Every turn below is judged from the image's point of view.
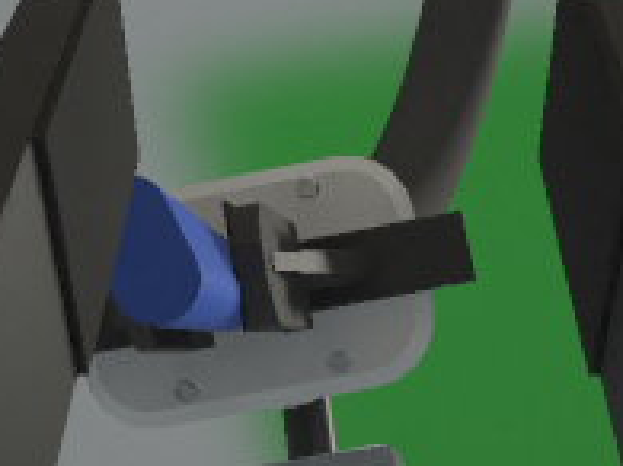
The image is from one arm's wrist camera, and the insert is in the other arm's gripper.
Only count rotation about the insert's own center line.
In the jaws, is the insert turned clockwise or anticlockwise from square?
anticlockwise
